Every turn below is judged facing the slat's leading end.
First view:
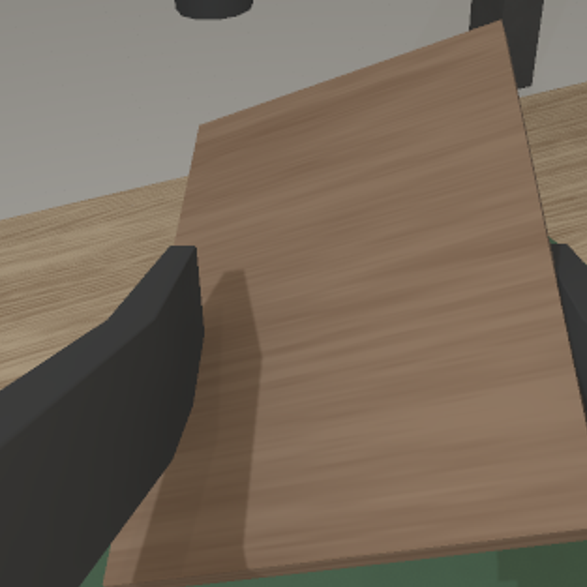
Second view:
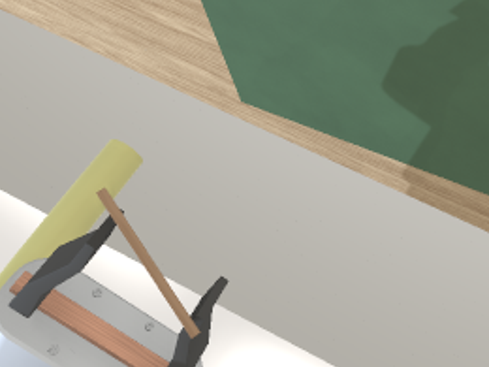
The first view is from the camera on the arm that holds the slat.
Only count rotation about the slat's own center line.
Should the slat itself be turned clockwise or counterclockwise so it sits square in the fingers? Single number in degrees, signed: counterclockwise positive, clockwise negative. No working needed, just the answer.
+21.5
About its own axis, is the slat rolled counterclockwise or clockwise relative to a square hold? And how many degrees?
Clockwise, 21.5°
